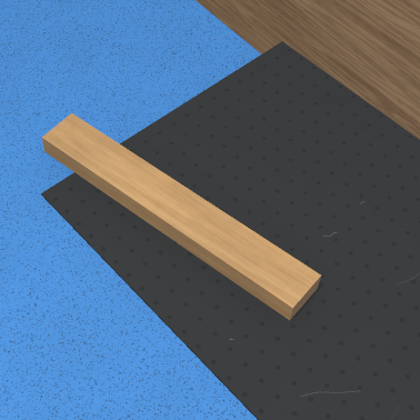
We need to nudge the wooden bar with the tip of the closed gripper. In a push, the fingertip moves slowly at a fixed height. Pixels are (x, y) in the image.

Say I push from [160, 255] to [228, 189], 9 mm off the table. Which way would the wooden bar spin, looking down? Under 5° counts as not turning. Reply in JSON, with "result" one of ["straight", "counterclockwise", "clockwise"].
{"result": "counterclockwise"}
